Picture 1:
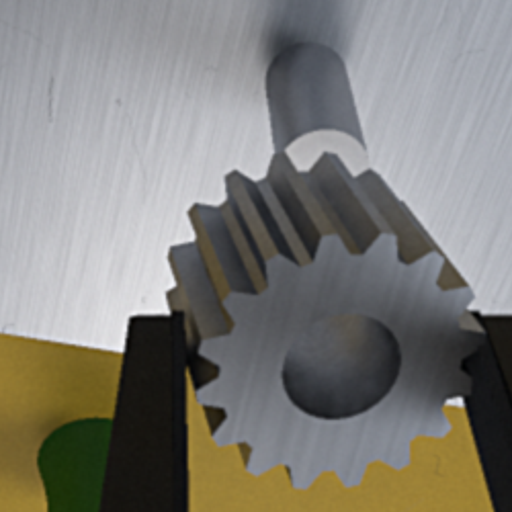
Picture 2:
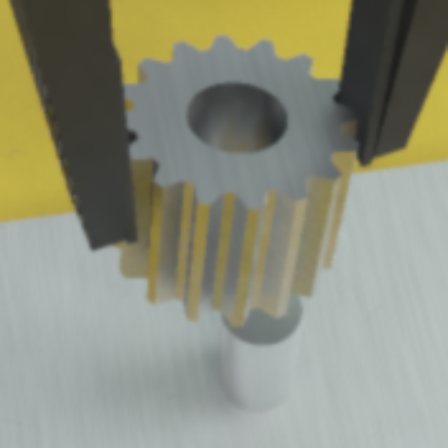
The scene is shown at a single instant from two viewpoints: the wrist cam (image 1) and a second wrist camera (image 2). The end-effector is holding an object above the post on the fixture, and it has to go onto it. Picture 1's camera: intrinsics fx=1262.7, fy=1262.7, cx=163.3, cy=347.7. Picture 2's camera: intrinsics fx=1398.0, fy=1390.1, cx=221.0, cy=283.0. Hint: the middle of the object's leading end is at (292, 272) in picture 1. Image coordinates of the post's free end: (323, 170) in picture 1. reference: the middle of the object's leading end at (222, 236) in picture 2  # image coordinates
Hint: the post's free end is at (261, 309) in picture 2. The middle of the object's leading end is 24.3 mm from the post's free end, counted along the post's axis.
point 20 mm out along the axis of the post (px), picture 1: (339, 257)
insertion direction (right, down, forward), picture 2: [-0.01, 0.46, 0.89]
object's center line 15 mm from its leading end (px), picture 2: (232, 158)
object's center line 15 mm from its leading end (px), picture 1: (324, 334)

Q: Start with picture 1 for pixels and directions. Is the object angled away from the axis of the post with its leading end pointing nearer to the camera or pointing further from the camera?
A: further

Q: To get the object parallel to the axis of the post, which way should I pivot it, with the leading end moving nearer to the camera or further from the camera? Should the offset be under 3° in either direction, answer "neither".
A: nearer
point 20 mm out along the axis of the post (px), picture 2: (266, 243)

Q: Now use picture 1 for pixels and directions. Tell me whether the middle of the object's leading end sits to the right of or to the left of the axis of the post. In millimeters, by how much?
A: 5.8 mm left

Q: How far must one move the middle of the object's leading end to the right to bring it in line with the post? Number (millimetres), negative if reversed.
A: 5.8

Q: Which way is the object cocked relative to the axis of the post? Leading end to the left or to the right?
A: left

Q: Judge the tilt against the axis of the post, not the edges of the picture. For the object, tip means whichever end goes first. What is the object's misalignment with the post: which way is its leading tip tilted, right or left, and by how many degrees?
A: Left, 10 degrees
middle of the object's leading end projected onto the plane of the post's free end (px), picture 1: (277, 165)
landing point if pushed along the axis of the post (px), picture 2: (221, 317)
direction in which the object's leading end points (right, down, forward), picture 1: [-0.14, -0.49, 0.86]
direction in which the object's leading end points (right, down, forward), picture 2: [-0.08, 0.63, 0.77]
